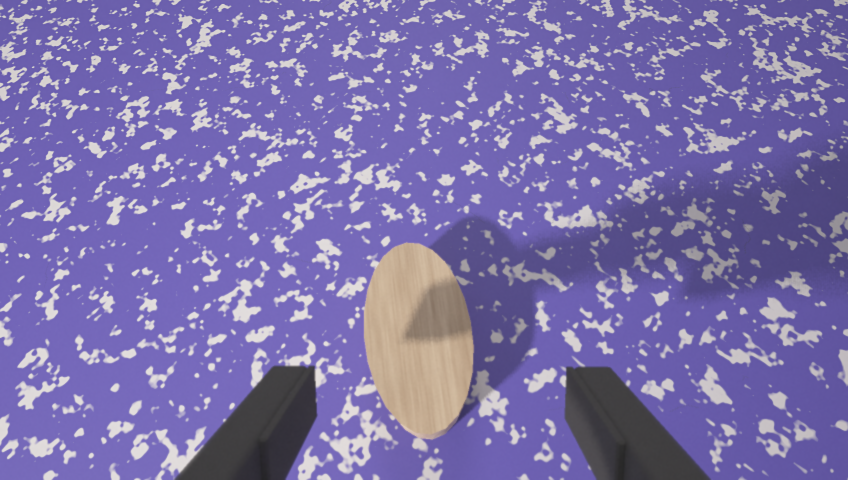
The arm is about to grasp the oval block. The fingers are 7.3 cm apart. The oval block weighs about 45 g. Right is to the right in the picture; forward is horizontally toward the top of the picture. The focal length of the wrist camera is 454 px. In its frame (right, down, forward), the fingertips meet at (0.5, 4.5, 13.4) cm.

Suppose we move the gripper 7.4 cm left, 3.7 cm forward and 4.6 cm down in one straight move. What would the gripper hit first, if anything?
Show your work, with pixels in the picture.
Path of the gripper's tip: (439, 391) to (266, 318)
Height above the table: 6.6 cm to 2.0 cm
After 6.6 cm, a finger hits the oval block at (403, 354).
Answer: The oval block

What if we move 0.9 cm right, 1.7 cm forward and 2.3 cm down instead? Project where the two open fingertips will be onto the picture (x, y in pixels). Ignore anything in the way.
(362, 350) and (567, 351)

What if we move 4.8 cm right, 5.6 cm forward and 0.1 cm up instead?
(470, 222) and (683, 221)

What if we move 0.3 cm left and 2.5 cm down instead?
(324, 402) and (536, 403)

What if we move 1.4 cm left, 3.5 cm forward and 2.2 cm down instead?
(305, 302) and (500, 302)

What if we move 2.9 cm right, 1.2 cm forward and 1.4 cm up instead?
(413, 336) and (678, 336)

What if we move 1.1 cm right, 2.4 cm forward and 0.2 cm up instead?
(358, 309) and (591, 309)

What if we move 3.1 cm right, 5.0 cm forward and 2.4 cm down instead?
(423, 267) and (612, 267)
